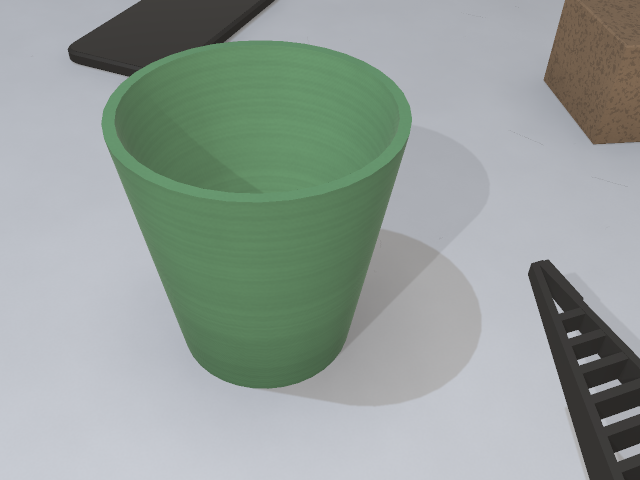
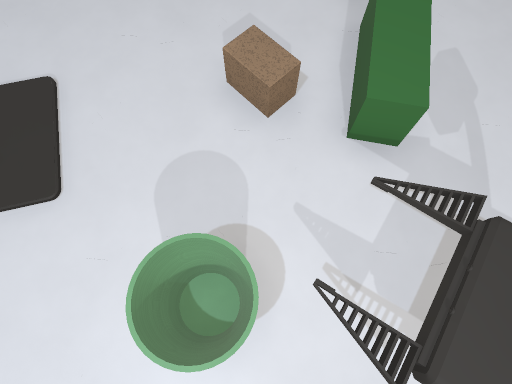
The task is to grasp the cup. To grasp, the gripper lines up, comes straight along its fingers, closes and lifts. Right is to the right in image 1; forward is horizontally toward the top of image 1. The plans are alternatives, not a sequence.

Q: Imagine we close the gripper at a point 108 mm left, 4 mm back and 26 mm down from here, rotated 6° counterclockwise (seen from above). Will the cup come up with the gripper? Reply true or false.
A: false

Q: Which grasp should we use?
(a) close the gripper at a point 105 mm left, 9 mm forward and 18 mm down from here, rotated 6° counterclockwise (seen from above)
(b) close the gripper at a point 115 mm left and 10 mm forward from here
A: (b)

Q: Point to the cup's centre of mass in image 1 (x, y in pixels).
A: (263, 236)
